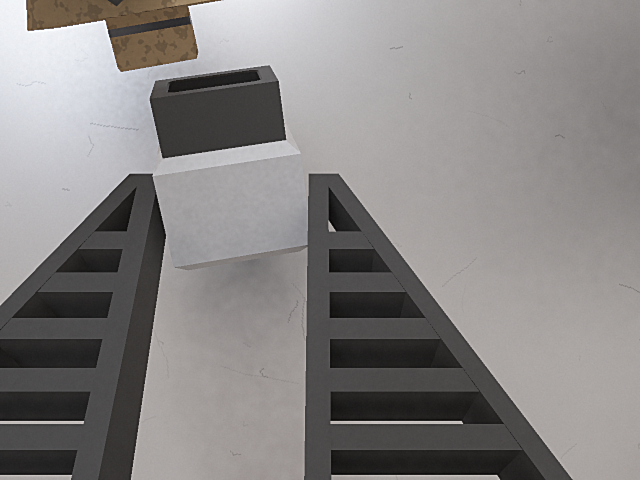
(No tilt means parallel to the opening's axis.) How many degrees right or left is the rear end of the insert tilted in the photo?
2° left.
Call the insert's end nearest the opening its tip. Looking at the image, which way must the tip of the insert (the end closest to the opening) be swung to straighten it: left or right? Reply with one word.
left
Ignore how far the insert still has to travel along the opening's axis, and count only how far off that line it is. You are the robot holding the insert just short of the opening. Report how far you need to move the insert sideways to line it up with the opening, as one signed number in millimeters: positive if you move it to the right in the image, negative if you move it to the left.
+6.5 mm
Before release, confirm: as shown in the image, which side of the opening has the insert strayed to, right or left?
Left
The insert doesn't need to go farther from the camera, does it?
No, it doesn't.
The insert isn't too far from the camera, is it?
Yes, it is.
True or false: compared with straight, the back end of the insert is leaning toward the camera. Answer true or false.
false
